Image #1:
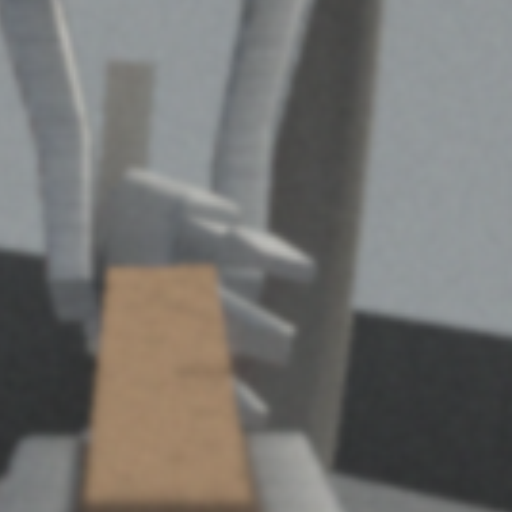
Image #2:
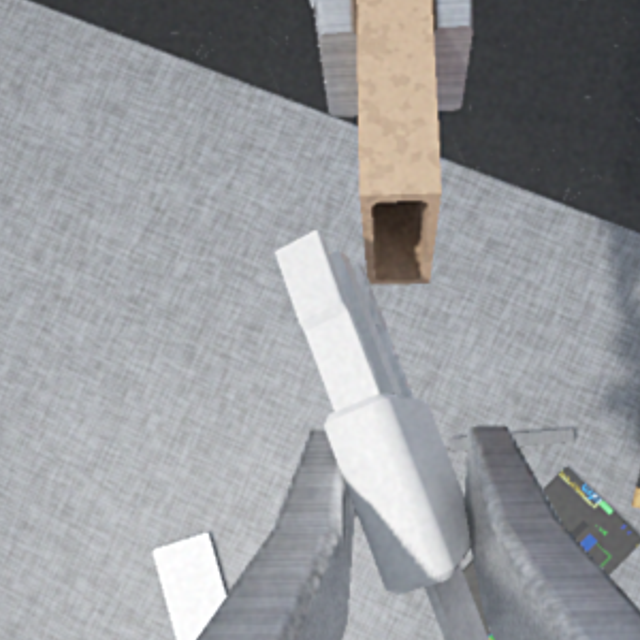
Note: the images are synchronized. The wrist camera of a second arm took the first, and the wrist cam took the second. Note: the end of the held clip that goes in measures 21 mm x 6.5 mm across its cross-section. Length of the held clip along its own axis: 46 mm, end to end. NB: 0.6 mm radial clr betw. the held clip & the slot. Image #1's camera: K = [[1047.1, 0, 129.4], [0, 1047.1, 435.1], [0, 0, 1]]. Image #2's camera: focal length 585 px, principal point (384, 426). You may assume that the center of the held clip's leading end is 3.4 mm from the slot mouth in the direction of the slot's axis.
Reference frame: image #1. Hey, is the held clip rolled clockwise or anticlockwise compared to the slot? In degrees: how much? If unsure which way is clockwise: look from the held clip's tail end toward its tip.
Anticlockwise, 18°

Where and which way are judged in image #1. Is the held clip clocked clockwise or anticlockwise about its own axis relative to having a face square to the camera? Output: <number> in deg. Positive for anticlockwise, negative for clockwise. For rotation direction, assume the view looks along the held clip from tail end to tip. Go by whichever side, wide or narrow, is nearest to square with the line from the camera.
-17

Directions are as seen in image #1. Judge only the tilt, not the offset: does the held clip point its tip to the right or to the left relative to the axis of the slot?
Right

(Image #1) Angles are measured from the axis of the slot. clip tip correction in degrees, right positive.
-20

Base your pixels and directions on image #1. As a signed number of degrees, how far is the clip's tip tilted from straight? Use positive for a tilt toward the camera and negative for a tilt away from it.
+5°

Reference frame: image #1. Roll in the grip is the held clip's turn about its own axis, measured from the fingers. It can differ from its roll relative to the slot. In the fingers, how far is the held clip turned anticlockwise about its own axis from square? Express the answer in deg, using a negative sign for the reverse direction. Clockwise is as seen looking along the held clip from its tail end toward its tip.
17
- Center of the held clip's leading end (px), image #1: (265, 343)
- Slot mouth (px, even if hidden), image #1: (161, 379)
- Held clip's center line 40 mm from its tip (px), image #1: (143, 267)
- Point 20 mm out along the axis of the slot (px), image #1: (160, 306)
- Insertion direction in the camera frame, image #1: [-0.02, 0.49, -0.87]
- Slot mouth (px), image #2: (399, 245)
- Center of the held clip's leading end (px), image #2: (323, 260)
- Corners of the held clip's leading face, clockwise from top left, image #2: (274, 252), (316, 229), (363, 266), (328, 284)
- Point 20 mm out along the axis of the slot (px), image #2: (403, 372)
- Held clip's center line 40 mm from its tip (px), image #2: (423, 520)
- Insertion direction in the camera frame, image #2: [-0.02, -0.97, 0.23]
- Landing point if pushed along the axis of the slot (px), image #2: (323, 238)
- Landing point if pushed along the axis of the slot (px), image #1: (268, 357)
